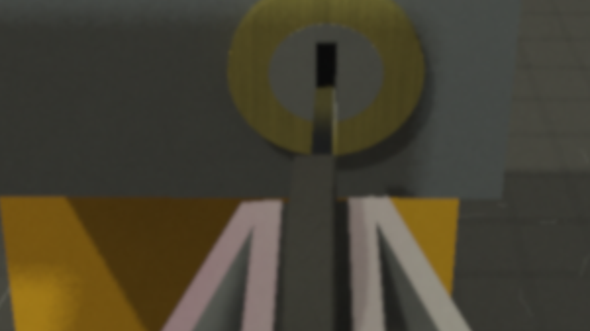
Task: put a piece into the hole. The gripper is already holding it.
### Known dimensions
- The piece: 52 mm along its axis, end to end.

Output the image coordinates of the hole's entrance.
(326, 73)
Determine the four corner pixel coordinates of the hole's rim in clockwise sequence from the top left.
(316, 42), (337, 42), (335, 104), (315, 104)
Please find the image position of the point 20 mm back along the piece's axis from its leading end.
(322, 201)
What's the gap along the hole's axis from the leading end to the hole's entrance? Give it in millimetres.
9.5 mm
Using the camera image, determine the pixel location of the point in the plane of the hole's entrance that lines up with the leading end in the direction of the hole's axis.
(326, 68)
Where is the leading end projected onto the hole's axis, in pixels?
(326, 117)
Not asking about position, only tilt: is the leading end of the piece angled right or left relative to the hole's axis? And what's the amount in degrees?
right, 1 deg
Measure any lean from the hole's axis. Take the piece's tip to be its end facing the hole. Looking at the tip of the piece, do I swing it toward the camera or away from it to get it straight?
Toward
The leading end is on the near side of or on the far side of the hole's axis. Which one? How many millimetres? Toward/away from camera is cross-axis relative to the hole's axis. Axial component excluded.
near side, 0.8 mm
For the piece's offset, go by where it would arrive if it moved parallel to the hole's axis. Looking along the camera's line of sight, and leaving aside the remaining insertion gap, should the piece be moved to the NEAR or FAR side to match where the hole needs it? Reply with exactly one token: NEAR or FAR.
FAR
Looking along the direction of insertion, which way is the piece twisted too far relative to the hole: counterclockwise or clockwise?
counterclockwise
